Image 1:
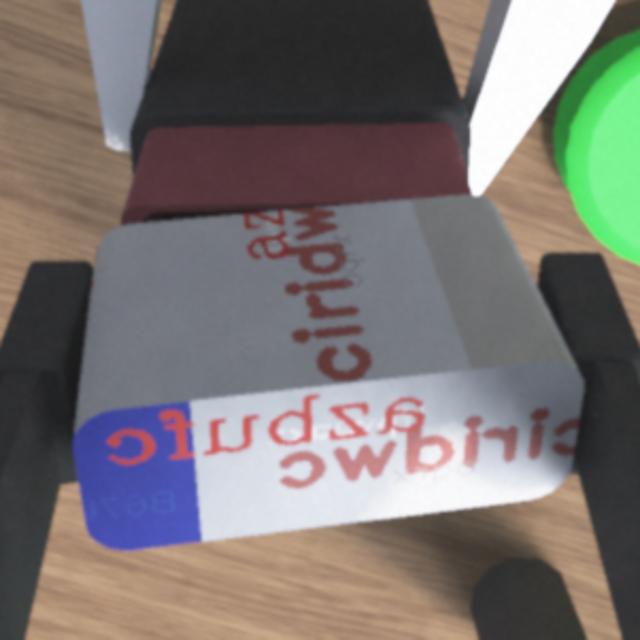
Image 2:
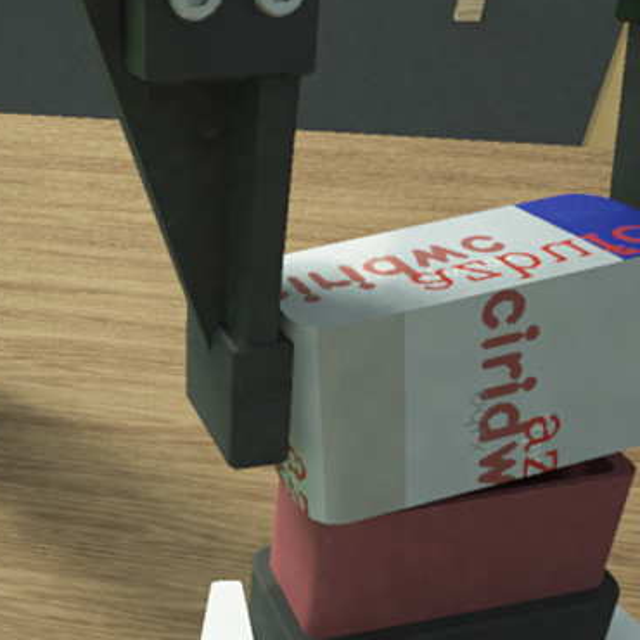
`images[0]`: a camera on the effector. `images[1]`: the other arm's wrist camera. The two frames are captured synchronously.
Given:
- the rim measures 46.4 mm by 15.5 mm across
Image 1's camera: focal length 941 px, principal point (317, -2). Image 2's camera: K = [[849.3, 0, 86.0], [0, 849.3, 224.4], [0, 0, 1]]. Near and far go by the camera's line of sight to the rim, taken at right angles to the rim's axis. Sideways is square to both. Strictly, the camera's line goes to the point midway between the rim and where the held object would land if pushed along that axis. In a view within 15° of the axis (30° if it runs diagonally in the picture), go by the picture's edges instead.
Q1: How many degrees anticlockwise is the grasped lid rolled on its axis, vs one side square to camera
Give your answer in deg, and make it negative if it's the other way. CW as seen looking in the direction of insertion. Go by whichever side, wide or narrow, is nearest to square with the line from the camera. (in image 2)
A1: 34
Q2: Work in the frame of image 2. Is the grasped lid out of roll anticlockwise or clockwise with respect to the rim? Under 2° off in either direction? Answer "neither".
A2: neither
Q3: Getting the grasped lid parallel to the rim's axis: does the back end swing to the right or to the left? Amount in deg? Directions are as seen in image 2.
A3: Right, 8°
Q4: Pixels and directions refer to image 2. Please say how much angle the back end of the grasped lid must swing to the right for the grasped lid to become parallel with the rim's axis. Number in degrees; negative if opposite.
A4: 8
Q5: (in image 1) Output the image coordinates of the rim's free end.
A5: (300, 253)
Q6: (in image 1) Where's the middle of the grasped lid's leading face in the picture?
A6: (303, 271)
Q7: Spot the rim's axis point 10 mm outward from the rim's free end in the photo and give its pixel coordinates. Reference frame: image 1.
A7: (300, 304)
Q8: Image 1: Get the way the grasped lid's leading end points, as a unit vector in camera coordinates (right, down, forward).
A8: [-0.13, -0.41, 0.90]
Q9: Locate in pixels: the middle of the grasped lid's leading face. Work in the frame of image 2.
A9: (457, 438)
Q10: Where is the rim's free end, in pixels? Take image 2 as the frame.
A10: (455, 459)
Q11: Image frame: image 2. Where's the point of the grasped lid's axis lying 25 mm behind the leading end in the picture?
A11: (461, 274)
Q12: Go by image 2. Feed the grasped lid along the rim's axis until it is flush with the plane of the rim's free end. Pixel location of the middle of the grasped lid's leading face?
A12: (453, 459)
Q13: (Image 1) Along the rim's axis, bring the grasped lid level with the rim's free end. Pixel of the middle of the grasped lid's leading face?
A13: (303, 253)
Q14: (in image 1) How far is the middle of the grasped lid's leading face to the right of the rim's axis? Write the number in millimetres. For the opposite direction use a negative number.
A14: 0
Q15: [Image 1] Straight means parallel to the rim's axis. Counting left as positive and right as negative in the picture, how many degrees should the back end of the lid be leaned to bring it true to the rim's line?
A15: 7°
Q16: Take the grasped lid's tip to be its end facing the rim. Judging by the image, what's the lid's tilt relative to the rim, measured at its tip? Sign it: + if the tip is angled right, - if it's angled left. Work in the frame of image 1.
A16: -7°
